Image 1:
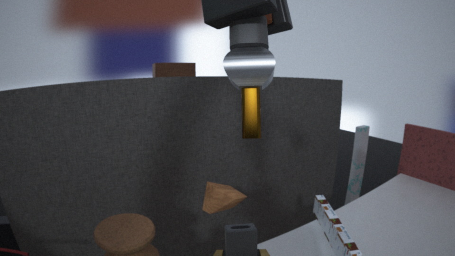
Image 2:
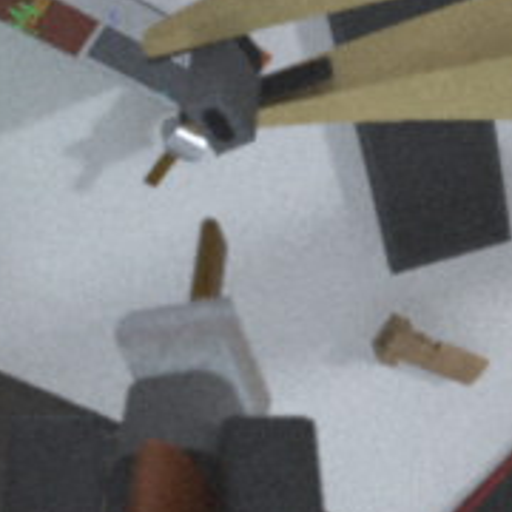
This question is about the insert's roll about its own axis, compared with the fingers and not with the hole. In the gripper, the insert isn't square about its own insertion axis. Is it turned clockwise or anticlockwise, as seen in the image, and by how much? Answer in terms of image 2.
anticlockwise, 20.5°
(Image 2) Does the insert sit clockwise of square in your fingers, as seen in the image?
No
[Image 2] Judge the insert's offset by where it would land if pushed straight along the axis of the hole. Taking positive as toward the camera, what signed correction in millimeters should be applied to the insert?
-5.1 mm
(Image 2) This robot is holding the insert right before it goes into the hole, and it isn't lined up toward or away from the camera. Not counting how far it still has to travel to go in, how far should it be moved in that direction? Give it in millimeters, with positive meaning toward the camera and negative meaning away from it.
-5.1 mm
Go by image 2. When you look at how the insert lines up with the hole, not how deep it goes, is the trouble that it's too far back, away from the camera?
No
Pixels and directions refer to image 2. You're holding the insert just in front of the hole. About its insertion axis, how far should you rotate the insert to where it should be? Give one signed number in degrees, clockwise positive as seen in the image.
-13.0°
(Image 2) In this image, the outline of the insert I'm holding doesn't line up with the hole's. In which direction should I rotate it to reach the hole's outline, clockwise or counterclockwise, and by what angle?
Counterclockwise, 13.0°.
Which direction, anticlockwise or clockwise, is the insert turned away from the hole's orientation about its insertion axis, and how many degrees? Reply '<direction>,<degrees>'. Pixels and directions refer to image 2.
clockwise,13.0
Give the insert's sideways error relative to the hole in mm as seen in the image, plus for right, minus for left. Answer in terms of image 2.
+1.1 mm
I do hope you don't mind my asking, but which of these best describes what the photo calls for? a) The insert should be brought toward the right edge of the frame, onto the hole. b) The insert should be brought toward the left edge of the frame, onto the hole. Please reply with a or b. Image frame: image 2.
b
